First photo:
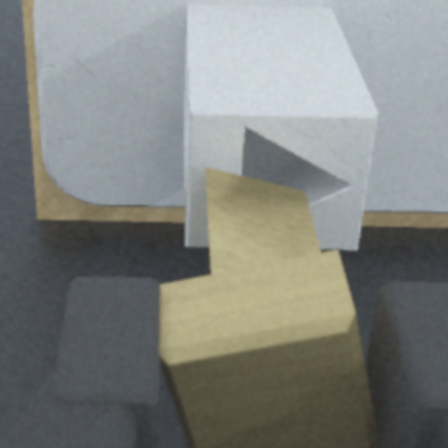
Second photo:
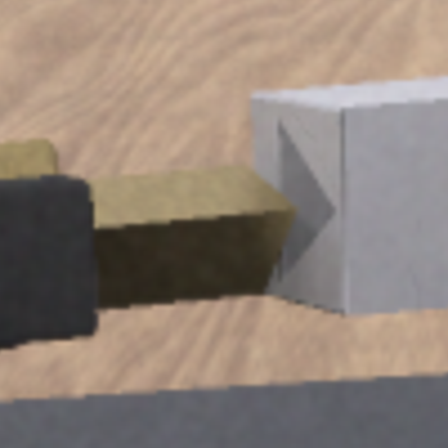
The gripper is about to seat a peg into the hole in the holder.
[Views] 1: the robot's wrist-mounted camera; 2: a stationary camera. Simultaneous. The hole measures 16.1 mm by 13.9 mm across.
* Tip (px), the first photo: (245, 203)
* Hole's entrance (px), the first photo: (277, 184)
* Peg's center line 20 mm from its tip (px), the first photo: (259, 306)
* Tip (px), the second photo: (269, 222)
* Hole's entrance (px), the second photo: (296, 203)
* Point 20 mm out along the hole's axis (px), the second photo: (102, 220)
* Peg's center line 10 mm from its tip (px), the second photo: (173, 231)
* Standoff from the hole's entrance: 1 mm
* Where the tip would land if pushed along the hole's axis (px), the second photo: (281, 221)
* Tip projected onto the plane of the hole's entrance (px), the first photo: (245, 198)
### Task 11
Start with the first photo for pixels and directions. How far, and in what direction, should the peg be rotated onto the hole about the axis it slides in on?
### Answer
15 degrees clockwise
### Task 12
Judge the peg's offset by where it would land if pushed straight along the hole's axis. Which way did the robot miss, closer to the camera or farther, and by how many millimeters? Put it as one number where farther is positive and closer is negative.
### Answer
+1 mm
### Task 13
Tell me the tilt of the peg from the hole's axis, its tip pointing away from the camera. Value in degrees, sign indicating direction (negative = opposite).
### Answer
0
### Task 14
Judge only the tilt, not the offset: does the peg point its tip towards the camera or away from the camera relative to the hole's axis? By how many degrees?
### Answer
0°
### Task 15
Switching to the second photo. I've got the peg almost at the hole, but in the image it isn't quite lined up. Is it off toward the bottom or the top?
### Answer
bottom
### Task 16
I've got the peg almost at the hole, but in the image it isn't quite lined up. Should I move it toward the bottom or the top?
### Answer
top
